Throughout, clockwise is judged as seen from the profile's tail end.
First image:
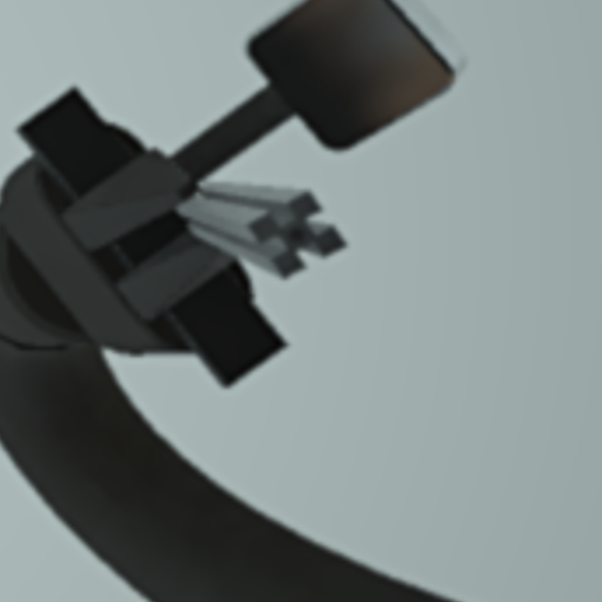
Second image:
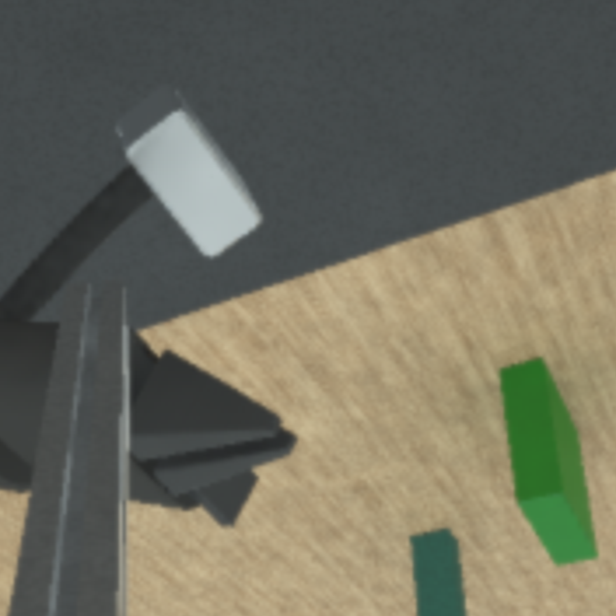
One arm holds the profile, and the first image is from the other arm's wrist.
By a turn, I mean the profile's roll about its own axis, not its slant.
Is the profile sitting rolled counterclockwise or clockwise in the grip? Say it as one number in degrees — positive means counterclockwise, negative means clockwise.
+5.2
